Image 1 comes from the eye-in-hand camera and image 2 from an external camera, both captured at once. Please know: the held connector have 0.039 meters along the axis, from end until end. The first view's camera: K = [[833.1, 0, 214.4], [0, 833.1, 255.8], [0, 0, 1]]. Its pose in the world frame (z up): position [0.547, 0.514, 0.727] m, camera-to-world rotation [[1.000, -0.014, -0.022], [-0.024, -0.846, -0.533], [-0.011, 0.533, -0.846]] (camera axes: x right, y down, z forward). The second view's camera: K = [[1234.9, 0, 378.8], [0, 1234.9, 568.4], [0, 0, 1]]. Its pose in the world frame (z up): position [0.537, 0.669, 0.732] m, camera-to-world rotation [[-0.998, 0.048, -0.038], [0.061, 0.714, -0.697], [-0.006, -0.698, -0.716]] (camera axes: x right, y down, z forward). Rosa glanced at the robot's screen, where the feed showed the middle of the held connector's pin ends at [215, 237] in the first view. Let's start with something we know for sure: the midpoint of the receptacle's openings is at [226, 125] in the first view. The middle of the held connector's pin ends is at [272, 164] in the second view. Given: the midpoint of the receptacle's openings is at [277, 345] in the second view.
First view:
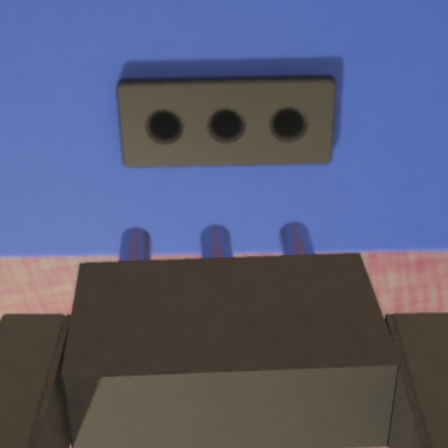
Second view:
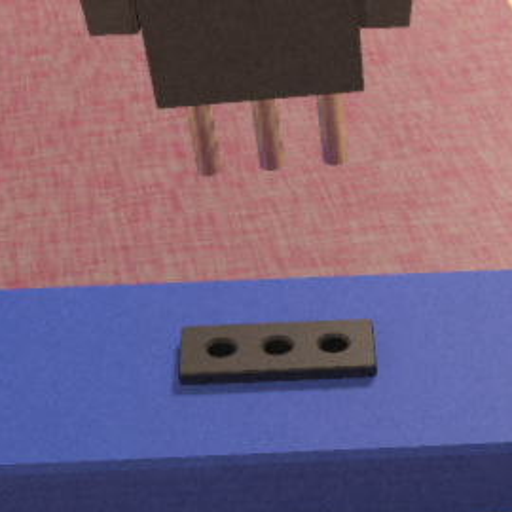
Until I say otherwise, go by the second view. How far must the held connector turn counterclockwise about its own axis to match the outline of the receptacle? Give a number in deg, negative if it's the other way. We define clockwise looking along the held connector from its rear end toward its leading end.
1
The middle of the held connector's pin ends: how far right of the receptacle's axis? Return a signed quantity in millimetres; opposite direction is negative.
1.8
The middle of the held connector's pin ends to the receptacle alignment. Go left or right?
Left
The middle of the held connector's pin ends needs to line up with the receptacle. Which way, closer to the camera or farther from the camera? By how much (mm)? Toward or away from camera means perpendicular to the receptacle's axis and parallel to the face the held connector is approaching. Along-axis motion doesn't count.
0.6 mm closer
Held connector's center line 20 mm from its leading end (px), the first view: [222, 315]
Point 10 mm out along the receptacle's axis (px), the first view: [226, 147]
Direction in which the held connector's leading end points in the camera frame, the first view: [-0.05, -0.53, 0.84]
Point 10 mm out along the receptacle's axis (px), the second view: [274, 305]
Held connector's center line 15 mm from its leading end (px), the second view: [261, 88]
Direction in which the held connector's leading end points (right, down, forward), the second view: [0.07, 0.70, 0.72]
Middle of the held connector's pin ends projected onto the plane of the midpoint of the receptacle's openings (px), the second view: [285, 343]
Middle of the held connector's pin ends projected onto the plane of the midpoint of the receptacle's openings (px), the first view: [217, 129]
